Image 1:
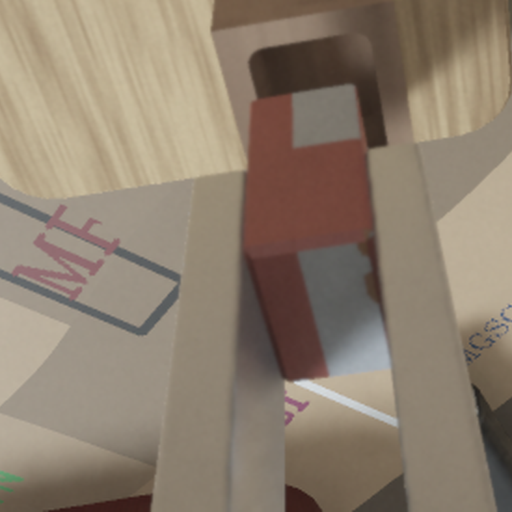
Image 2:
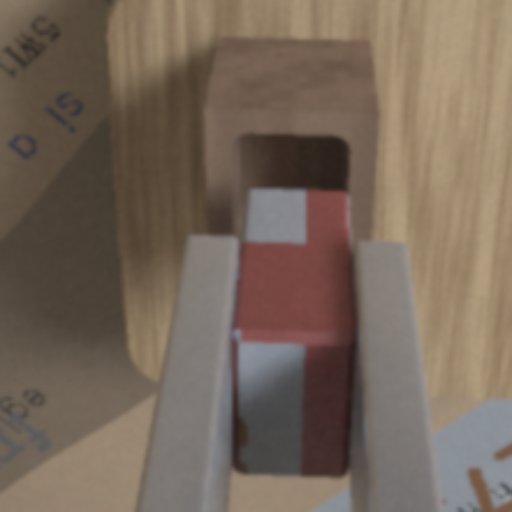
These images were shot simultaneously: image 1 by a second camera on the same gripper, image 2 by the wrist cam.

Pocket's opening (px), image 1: [322, 114]
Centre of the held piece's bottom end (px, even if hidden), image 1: [316, 154]
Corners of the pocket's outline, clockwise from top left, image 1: [244, 50], [368, 29], [393, 173], [280, 190]
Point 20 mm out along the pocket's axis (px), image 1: [329, 230]
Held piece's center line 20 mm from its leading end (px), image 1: [323, 286]
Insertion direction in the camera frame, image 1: [-0.02, -0.55, 0.83]
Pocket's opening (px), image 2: [289, 207]
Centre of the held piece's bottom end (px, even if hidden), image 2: [295, 251]
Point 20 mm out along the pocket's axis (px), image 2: [285, 321]
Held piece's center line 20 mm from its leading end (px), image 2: [292, 383]
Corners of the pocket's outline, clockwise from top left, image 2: [231, 132], [351, 135], [344, 277], [232, 273]
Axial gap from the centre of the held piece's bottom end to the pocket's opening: 8.0 mm
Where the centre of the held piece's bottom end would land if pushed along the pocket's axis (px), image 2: [296, 210]
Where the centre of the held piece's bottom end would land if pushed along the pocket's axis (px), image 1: [314, 113]
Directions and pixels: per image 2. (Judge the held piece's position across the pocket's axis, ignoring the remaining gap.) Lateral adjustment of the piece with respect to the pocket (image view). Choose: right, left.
Left
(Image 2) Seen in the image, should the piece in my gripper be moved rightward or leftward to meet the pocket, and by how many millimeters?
Leftward, 0.9 mm
